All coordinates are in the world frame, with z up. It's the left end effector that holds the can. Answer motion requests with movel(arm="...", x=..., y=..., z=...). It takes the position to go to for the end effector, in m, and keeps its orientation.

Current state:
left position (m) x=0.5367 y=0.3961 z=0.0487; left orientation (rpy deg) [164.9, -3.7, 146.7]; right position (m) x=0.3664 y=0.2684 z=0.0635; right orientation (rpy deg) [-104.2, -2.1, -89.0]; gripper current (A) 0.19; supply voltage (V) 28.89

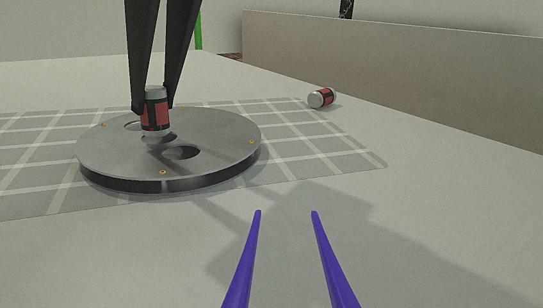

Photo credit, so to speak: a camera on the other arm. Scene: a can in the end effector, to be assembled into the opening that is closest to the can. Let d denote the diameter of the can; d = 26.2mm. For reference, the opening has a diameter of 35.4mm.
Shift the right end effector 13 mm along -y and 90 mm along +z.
movel(arm="right", x=0.3664, y=0.2554, z=0.1535)
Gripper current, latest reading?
0.19 A
